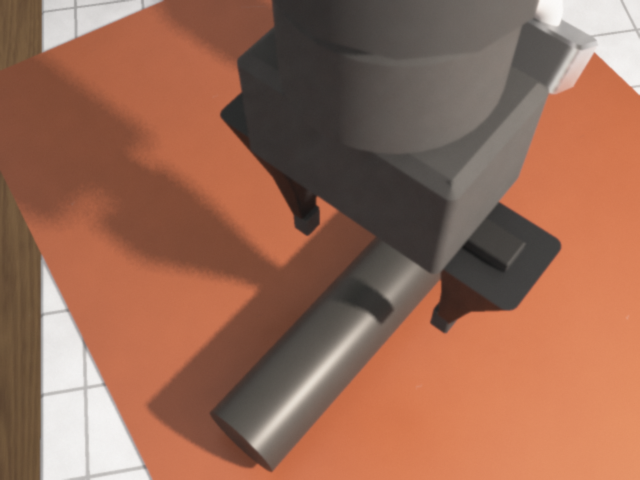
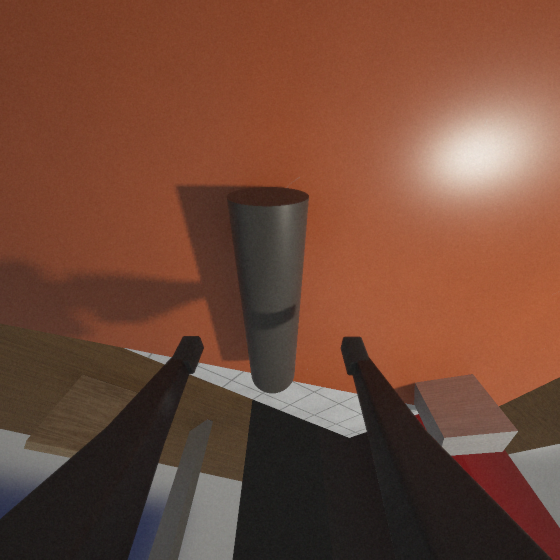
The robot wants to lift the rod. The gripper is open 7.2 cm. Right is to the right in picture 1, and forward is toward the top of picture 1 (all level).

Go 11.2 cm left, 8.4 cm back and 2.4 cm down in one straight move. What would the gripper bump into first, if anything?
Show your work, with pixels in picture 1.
Path of the gripper's tip: [373, 271] to [128, 463]
Height above the table: 6.1 cm to 3.8 cm
Nothing is in the way.
Answer: Nothing
